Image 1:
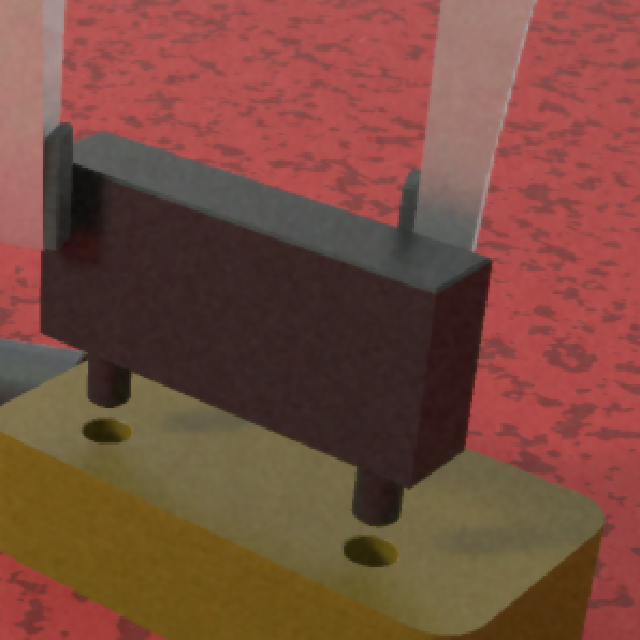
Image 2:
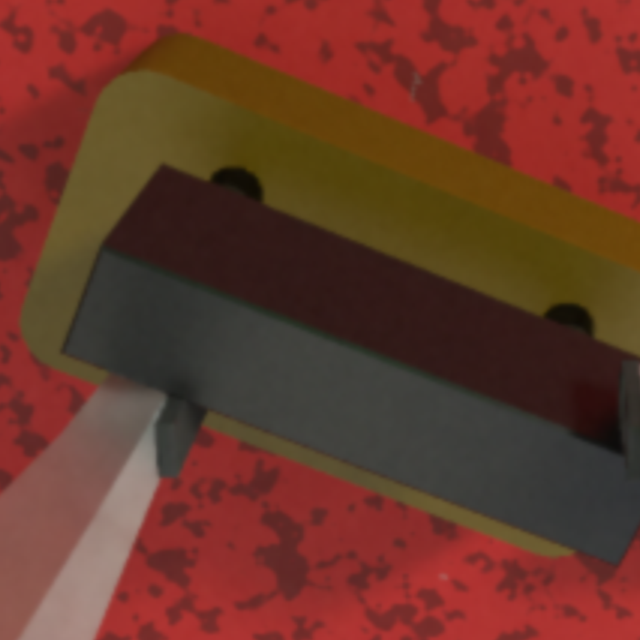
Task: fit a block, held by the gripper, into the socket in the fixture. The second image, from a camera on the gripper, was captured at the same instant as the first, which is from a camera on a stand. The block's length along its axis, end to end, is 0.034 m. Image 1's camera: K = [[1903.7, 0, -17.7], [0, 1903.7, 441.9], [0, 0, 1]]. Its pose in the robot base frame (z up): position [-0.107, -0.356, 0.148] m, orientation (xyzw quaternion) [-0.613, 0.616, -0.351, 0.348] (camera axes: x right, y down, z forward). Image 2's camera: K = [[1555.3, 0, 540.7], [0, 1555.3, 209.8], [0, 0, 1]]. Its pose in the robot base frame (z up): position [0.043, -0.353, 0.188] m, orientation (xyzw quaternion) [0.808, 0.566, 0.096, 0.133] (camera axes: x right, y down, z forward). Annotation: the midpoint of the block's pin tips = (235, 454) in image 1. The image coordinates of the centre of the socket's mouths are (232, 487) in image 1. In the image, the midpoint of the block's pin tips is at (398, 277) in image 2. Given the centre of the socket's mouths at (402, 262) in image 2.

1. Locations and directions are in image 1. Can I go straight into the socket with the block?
Yes. It's lined up and straight, so guide it straight in.
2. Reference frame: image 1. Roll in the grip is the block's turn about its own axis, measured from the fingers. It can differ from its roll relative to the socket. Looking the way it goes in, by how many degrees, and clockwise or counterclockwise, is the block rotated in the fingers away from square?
It's rotated 23° clockwise away from square.
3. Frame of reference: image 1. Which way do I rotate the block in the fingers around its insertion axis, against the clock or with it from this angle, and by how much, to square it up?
Against the clock, 23°
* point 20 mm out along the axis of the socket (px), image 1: (243, 348)
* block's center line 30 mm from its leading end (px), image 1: (252, 236)
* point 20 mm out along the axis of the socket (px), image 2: (387, 331)
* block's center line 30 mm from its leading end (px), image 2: (374, 393)
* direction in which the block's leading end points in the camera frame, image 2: [-0.01, -0.33, 0.95]
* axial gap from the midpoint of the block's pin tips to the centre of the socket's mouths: 5 mm
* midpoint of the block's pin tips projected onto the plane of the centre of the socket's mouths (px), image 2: (402, 262)
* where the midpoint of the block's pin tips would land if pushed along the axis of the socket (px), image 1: (232, 487)
